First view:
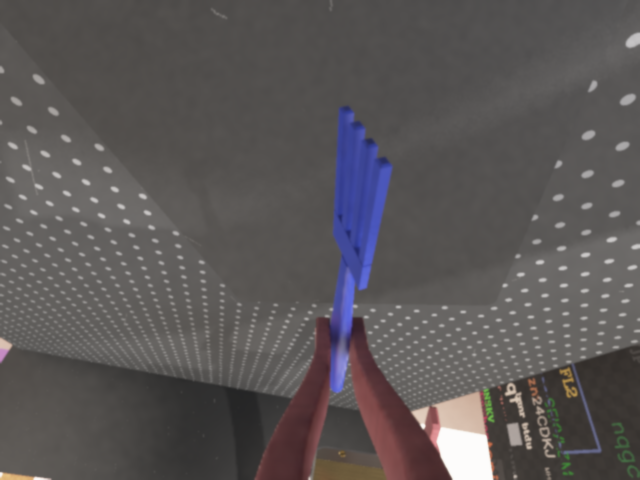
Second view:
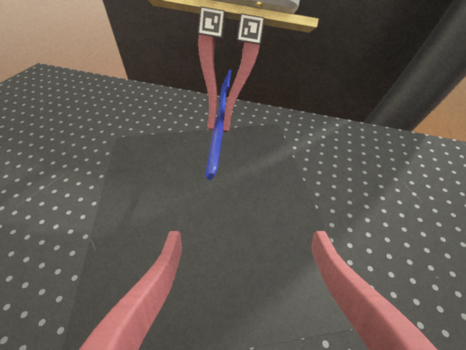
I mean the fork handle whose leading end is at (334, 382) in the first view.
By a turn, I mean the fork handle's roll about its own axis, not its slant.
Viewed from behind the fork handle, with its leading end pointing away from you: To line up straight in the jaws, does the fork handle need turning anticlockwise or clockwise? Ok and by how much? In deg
Clockwise, 18°
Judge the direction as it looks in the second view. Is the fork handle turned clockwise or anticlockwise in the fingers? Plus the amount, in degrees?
Clockwise, 18°
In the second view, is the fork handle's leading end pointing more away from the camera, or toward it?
Toward
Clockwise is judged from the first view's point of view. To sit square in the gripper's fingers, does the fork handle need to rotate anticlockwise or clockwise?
Clockwise
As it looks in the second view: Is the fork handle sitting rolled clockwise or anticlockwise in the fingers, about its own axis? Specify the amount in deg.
Clockwise, 18°
